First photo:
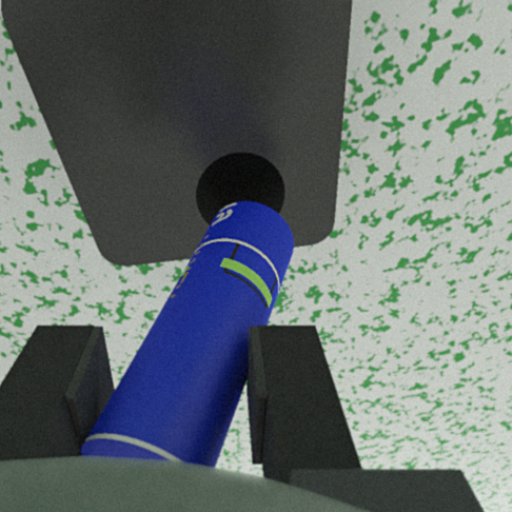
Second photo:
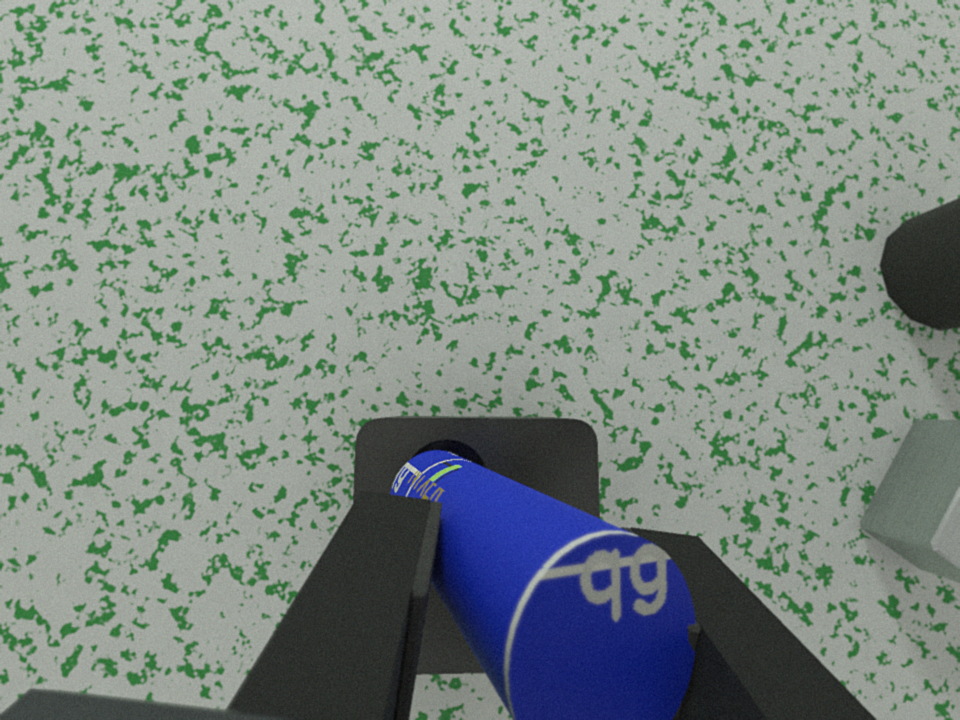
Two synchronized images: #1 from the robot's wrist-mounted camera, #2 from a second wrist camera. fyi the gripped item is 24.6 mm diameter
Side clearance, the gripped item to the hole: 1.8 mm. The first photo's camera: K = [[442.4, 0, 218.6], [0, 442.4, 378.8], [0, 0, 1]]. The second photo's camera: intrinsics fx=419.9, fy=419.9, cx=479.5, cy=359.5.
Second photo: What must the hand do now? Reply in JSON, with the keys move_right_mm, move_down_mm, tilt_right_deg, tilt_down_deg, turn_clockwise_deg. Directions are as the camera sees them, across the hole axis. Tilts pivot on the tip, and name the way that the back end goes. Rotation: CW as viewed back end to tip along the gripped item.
{"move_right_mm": 2.4, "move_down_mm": 0.4, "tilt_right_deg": -18, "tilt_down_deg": -2, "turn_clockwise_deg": 0}
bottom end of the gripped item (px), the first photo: (251, 241)
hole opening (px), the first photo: (240, 197)
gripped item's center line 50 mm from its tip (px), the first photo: (189, 373)
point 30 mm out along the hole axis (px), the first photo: (243, 256)
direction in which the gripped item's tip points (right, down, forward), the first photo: [0.31, -0.76, 0.57]
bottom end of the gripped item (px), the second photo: (434, 495)
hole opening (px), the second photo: (446, 482)
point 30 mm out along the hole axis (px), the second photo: (442, 502)
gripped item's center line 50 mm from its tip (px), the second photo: (511, 563)
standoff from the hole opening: 23.5 mm
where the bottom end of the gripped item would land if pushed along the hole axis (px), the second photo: (439, 481)
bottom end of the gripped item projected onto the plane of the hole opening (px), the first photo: (247, 197)
